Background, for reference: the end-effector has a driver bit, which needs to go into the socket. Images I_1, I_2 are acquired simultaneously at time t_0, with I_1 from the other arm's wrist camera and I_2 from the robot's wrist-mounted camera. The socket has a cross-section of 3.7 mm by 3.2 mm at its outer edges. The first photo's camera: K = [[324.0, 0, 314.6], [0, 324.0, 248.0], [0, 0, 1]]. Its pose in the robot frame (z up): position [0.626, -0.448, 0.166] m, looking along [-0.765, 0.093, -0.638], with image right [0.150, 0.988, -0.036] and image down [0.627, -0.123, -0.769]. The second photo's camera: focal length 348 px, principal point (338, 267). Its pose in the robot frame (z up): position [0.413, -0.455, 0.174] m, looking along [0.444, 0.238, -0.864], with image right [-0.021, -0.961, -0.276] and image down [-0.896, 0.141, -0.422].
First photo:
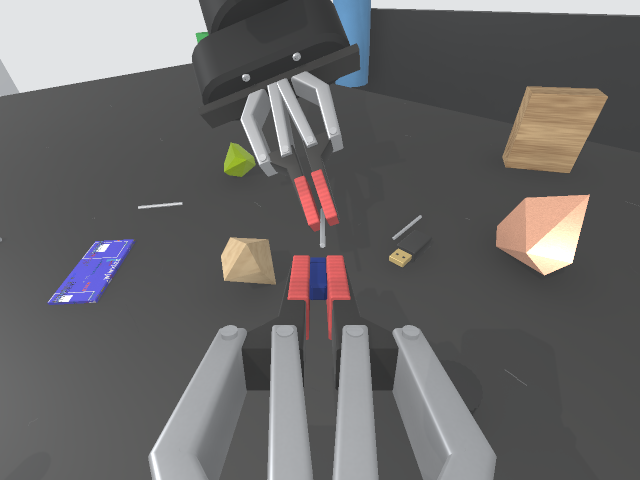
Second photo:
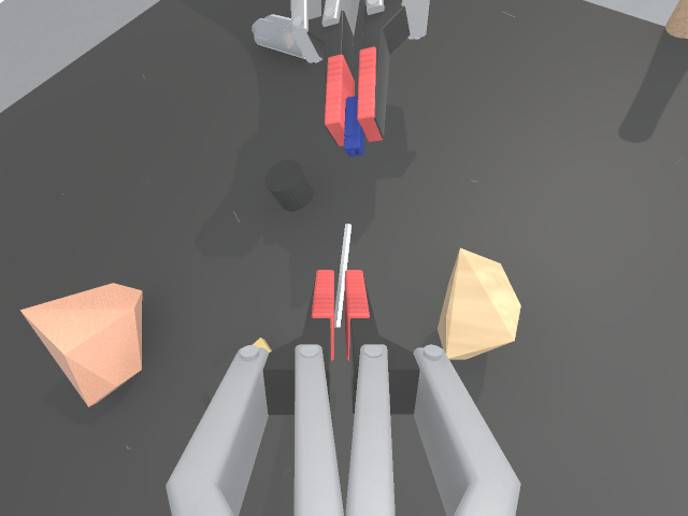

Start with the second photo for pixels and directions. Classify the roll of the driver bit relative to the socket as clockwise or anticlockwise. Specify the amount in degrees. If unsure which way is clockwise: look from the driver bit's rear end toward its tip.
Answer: Can't tell exactly from this view: somewhere between 22° clockwise and 16° anticlockwise. I'd look again from closer, or from another side.
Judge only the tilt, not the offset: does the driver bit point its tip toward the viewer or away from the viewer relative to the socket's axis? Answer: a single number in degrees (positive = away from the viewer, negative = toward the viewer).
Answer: 8
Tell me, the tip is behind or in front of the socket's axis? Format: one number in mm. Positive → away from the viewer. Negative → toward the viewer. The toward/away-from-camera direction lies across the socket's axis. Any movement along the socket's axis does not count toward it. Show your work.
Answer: The second photo: tip at (348, 224), socket at (354, 152)
The first photo: tip at (322, 245), socket at (318, 264)
Let g be the gap along the axis, d the offset away from the second photo's camera, and s the offset to the right in the second photo
s ≈ -1.2 mm
In the second photo it looks 28.4 mm out along the axis: 0.88 g + 0.47 d = 28.4
In the first photo it looks 9.9 mm out along the axis: 0.46 g - 0.85 d - 0.26 s = 9.9
Solving: g = 29.7 mm, d = 4.8 mm
Answer: 4.8
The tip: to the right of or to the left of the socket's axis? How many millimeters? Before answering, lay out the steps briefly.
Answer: Tip at (348, 224), socket at (354, 152)
Gap along the axis ≈ 29.6 mm
Pushed straight in, it lands at (350, 158)
Its miss has a component of 2.9 px to the left
Scale that way ≈ 2.39 px/mm
Offset = 2.9 / 2.39 = 1.2 mm
Answer: left, 1.2 mm
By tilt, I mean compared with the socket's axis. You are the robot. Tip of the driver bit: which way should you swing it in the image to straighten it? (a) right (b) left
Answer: b
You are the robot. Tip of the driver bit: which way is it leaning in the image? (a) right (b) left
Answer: a
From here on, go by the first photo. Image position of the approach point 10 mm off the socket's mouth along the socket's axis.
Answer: (317, 254)
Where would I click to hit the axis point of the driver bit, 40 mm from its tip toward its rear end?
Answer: (322, 211)
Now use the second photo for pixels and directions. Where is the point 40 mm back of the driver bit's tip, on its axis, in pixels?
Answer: (337, 321)
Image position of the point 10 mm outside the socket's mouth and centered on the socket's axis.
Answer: (353, 175)
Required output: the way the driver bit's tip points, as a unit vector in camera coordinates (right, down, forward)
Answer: [0.11, -0.94, 0.31]
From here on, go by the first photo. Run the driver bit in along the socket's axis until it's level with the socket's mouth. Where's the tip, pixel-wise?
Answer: (323, 272)
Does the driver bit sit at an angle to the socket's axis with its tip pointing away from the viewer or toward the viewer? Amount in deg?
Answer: away, 9°
